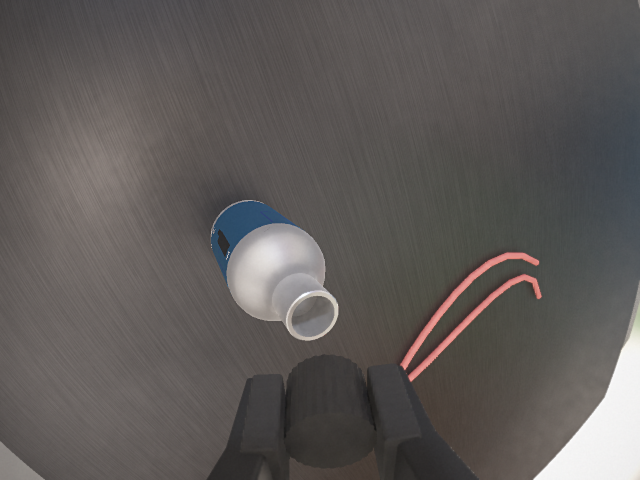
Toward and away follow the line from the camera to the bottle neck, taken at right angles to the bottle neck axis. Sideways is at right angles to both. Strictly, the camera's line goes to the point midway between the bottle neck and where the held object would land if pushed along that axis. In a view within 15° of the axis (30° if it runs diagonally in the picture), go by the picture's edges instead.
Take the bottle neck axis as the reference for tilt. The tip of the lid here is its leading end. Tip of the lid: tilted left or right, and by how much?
Right by 19°
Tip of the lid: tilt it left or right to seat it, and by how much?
Left by 19°
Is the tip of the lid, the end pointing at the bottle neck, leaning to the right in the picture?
Yes
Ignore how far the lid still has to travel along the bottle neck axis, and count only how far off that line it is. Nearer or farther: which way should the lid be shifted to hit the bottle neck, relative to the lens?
Nearer
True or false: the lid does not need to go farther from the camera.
True
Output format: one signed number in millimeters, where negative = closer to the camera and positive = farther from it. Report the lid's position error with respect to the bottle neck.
7.5
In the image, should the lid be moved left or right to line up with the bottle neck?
Right
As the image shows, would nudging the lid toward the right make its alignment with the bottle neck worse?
No
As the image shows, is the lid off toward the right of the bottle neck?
No
